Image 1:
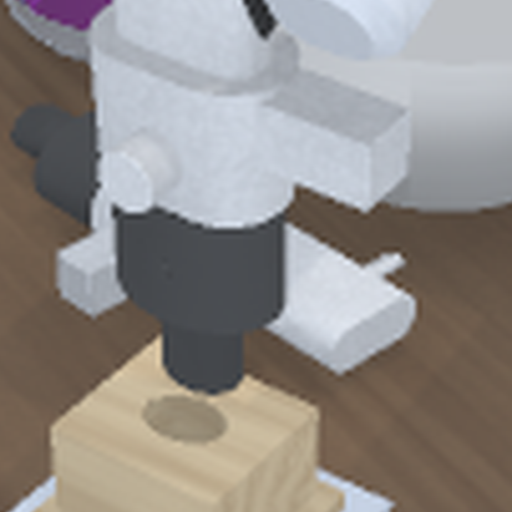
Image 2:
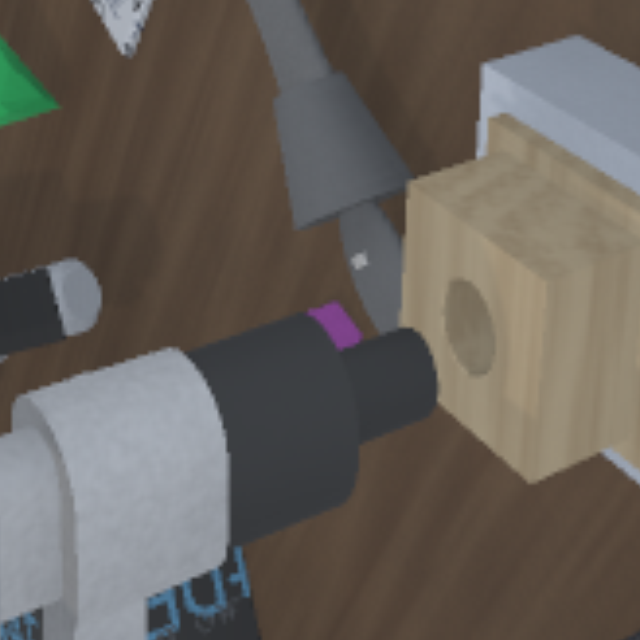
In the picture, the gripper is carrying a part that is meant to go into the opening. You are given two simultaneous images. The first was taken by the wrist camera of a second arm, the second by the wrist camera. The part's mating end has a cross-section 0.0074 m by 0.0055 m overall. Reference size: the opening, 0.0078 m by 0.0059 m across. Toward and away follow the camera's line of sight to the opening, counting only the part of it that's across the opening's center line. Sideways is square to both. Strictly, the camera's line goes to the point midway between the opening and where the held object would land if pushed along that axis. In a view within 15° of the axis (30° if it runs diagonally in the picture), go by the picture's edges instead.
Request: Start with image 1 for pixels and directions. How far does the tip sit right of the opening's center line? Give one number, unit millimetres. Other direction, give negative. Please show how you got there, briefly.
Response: Tip at [203, 371], opening at [185, 417]
Gap along the axis ≈ 5.4 mm
Pushed straight in, it lands at [203, 421]
Its miss has a component of 18.7 px right
Scale that way ≈ 11.55 px/mm
Offset = 18.7 / 11.55 = 1.6 mm
So: +1.6
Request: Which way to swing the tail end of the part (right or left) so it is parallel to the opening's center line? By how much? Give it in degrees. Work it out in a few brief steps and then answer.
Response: Tip at [203, 371]
30 mm back along its center line: [194, 57]
If it were straight, that would be at [198, 49]
The difference has a component of 4.6 px left
At about 13.54 px/mm, that's 4.6 / 13.54 = 0.3 mm
Its tail end leans asin(0.3 / 30) = 1° that way, so its tip points right
So: 1 degree right
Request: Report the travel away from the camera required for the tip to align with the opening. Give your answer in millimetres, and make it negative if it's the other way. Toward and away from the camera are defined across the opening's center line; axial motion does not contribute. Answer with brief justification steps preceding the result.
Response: Image 1: tip at [203, 371], opening at [185, 417]
Image 2: tip at [416, 371], opening at [467, 327]
Let g be the gap along the axis, d the offset away from image 1's camera, and s the offset to the right in image 1
s ≈ 1.6 mm
In image 1 it looks 3.8 mm out along the axis: 0.77 g + 0.63 d = 3.8
In image 2 it looks 4.9 mm out along the axis: 0.83 g - 0.56 d + 0.07 s = 4.9
Solving: g = 5.4 mm, d = -0.6 mm
So: +0.6
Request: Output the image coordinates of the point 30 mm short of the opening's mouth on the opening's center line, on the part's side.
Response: [178, 110]
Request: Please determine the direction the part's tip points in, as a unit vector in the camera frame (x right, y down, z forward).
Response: [0.01, 0.67, 0.75]
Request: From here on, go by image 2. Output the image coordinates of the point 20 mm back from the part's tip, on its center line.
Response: [187, 458]
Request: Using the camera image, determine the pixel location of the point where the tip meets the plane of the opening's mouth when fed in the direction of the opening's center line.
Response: [470, 349]
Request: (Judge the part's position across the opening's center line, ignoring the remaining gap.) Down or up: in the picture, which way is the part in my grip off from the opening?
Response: down
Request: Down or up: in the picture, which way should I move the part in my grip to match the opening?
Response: up
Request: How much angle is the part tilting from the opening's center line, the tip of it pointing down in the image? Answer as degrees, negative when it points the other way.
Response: +1
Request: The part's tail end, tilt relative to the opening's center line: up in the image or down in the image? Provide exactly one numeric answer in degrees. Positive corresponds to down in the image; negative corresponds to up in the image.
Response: -1
